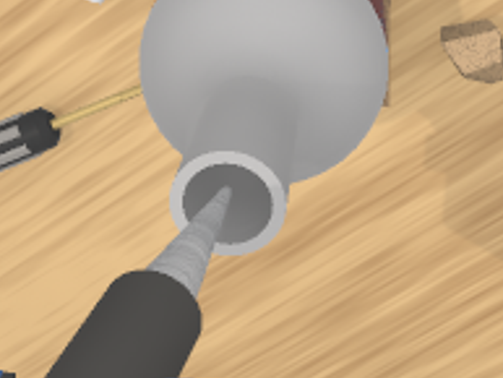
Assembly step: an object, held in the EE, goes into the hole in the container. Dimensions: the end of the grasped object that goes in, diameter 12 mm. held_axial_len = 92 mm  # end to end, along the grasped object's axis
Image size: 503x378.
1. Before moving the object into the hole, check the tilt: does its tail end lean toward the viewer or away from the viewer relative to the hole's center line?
Away
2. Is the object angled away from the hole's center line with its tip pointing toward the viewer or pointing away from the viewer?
Toward
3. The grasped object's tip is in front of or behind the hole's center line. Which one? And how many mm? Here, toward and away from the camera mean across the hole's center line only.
In front, 3.8 mm
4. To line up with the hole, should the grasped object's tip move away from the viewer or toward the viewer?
Away
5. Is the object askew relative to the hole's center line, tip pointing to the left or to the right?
Right
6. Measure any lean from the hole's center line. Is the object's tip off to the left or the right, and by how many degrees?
The right, 8°
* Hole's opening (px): [227, 204]
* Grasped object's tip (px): [226, 191]
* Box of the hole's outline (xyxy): [182, 163, 272, 244]
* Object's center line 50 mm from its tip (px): [140, 335]
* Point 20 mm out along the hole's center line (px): [214, 254]
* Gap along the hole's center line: 1.8 mm
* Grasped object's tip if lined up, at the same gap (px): [226, 208]
